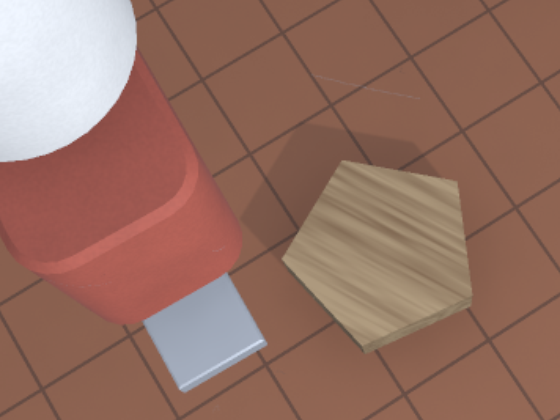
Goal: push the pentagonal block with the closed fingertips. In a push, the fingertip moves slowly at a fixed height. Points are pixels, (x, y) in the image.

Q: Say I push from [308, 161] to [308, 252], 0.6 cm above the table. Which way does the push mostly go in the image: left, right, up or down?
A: down

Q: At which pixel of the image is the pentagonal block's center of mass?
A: [384, 253]

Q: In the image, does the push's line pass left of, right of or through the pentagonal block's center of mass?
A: Left of it

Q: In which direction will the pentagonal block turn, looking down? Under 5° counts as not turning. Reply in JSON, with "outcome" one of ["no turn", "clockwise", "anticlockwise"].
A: {"outcome": "anticlockwise"}
